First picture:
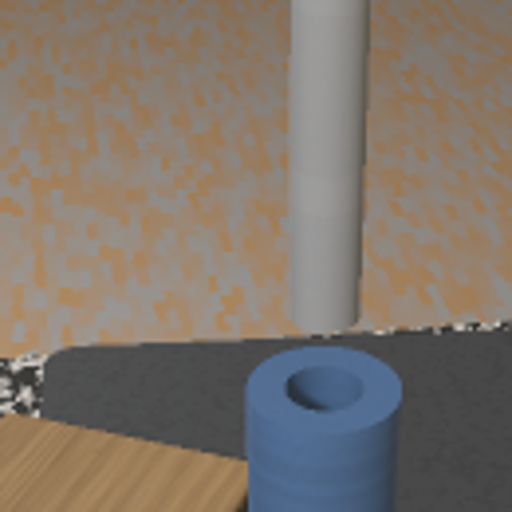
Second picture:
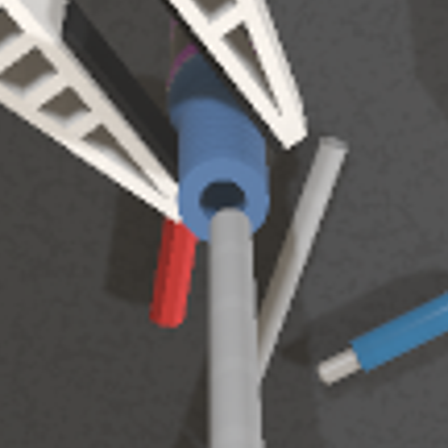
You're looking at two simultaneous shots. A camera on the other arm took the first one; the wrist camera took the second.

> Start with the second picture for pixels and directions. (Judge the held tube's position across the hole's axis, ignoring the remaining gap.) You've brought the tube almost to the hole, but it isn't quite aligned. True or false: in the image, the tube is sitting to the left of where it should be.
False
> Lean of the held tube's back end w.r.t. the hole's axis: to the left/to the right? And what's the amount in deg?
0.0 degrees
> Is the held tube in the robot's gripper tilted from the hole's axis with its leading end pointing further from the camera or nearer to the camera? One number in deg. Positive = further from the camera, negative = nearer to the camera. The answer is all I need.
0.0
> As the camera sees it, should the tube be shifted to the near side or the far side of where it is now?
the near side
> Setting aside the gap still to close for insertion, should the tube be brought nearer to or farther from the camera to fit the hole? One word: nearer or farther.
nearer
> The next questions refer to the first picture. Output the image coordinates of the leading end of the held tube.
(324, 314)
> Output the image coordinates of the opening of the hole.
(324, 388)
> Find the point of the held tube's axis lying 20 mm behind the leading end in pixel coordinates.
(328, 107)
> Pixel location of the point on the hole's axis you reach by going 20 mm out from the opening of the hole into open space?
(328, 191)
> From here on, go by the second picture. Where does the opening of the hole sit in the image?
(223, 201)
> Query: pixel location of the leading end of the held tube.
(230, 228)
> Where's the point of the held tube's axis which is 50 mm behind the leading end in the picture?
(234, 390)
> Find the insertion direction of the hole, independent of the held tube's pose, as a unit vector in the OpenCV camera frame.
[0.00, -0.56, 0.83]
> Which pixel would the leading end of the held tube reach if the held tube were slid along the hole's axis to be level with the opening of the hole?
(229, 210)
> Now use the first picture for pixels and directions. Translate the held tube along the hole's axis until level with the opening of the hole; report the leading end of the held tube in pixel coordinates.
(323, 377)
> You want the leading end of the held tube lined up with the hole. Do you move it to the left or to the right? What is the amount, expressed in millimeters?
0 mm
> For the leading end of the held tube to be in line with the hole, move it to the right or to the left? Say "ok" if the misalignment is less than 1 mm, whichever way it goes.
ok
